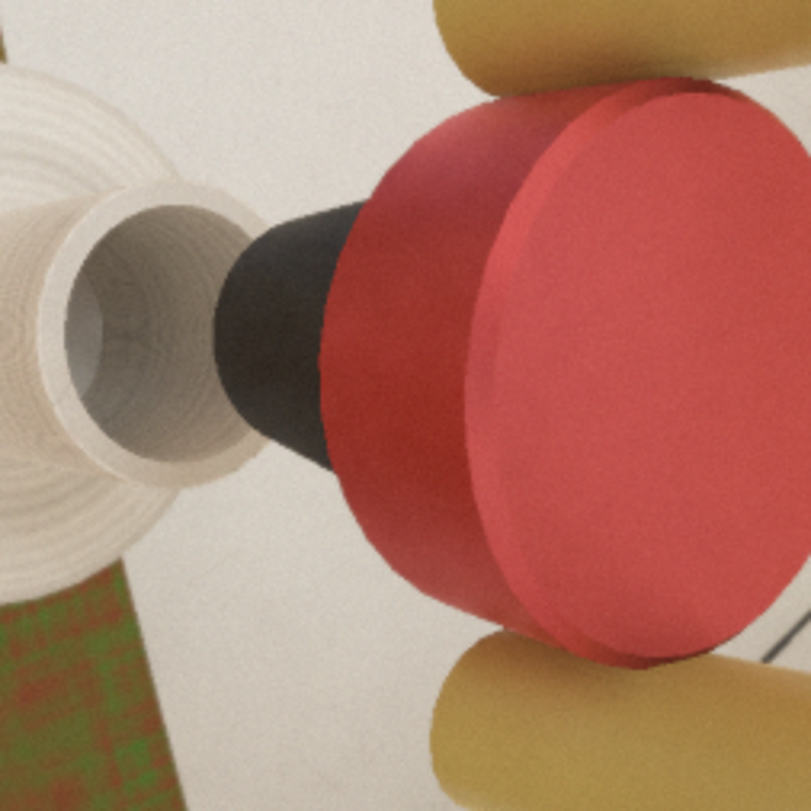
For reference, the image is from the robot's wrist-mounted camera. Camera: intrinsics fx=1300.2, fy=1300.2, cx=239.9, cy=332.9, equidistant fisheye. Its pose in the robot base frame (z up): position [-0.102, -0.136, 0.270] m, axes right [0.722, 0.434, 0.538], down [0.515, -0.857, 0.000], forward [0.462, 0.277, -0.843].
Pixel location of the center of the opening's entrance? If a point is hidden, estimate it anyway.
(182, 334)

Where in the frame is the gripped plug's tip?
(316, 332)

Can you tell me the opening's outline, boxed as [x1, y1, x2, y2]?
[64, 204, 288, 463]

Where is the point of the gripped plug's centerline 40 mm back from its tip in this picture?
(668, 374)

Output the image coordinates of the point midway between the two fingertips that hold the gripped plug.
(517, 365)

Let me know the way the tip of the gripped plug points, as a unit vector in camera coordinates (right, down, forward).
[-0.47, -0.06, 0.88]

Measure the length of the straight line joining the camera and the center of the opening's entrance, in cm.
12.6 cm

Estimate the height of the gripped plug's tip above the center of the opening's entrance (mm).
20.4 mm

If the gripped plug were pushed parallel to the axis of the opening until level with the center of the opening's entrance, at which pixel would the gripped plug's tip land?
(193, 332)

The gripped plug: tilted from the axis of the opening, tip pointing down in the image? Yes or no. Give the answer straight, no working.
no

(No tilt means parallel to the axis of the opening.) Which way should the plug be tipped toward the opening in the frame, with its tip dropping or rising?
dropping

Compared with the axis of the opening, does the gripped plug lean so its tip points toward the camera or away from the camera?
away

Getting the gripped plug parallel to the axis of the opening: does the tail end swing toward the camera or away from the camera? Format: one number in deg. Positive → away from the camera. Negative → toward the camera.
4

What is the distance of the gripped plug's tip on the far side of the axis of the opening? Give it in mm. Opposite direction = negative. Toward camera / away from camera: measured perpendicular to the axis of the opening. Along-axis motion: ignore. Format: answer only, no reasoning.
1.3

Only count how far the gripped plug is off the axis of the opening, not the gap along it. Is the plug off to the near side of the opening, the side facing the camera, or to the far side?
far

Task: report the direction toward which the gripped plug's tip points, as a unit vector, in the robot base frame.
[0.03, 0.09, -1.00]

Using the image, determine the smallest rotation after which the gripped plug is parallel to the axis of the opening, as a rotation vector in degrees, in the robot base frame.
[-5, 2, 0]

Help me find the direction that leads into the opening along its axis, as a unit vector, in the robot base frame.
[0.00, 0.00, -1.00]

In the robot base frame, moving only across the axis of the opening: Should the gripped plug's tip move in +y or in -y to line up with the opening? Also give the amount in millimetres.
-y, 0.8 mm
